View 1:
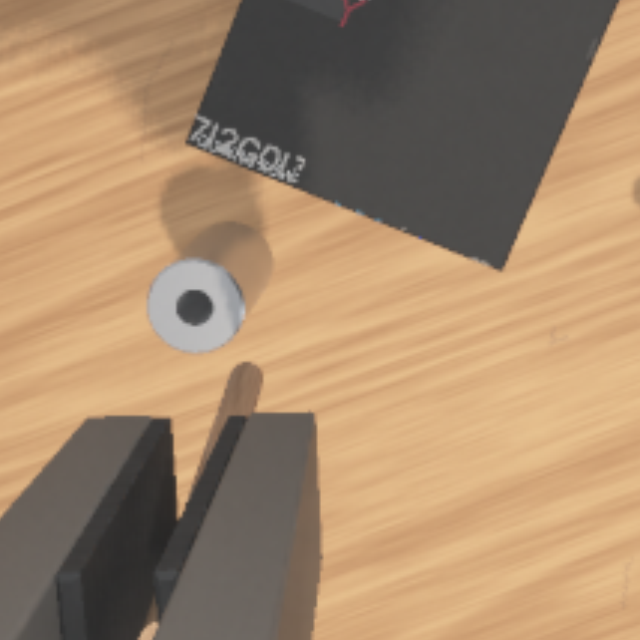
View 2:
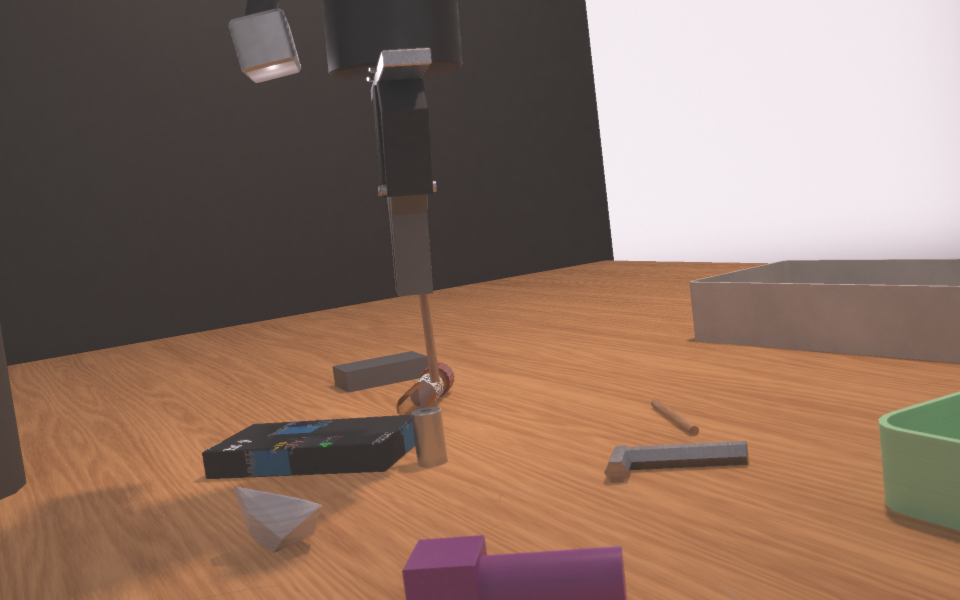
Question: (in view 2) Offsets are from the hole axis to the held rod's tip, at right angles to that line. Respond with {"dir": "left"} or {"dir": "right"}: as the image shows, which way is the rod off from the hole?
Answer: {"dir": "right"}
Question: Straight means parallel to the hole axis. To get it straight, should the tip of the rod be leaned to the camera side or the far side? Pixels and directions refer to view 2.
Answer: Lean it 5° to the far side.
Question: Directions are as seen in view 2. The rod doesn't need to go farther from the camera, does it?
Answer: No, it doesn't.
